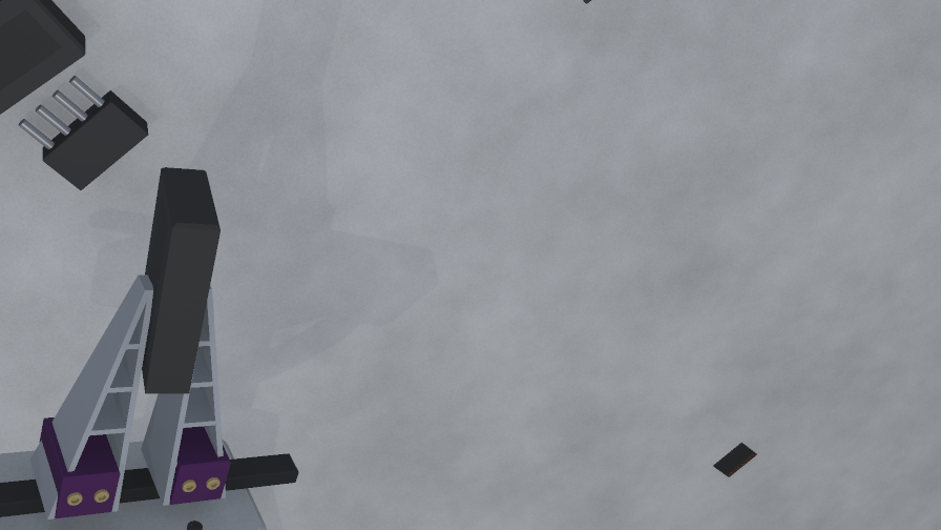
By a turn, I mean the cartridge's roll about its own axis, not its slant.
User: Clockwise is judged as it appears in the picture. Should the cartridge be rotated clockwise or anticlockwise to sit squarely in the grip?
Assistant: anticlockwise
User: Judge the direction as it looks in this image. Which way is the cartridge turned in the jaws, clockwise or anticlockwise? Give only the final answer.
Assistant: clockwise
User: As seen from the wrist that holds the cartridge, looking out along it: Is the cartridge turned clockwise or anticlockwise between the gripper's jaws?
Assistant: anticlockwise
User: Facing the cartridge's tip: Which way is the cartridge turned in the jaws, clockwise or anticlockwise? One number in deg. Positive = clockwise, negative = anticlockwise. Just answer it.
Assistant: 9
